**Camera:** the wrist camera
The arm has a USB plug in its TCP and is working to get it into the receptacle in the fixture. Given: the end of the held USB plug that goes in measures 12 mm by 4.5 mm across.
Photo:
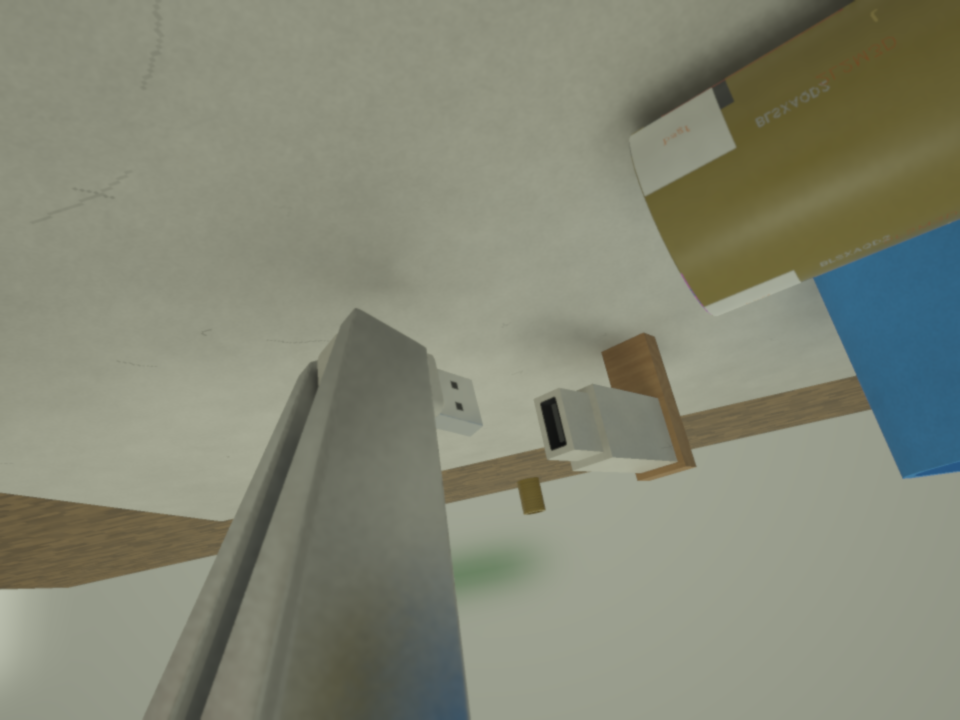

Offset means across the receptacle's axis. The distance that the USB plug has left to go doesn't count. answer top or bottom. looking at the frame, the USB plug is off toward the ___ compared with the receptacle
top
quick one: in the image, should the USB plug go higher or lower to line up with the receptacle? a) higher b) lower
b
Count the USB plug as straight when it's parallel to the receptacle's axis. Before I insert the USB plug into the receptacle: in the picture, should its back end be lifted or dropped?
Dropped
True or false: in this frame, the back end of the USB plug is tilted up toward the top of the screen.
True
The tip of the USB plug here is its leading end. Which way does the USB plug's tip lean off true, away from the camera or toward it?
Toward
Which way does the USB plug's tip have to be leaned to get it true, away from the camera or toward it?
Away
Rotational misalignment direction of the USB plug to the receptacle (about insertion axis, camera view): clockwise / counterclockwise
counterclockwise
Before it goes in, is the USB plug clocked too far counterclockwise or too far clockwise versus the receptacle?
counterclockwise
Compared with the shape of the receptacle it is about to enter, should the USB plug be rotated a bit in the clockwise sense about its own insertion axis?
Yes
